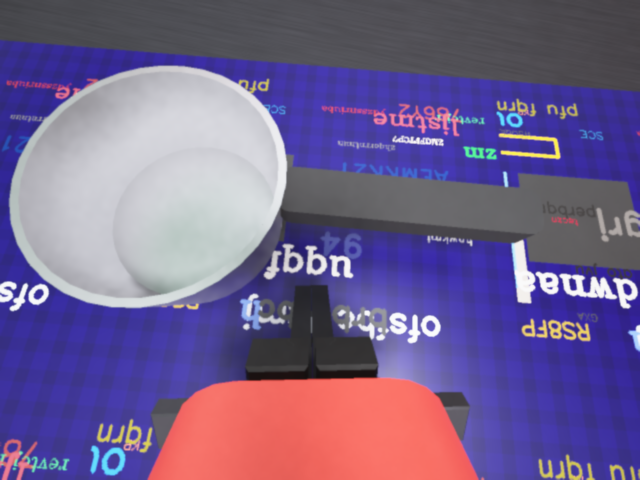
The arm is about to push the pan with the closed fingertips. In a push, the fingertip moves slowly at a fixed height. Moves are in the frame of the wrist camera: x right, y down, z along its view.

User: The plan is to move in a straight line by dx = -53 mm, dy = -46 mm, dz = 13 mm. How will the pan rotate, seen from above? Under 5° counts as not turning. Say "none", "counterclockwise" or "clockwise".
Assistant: none
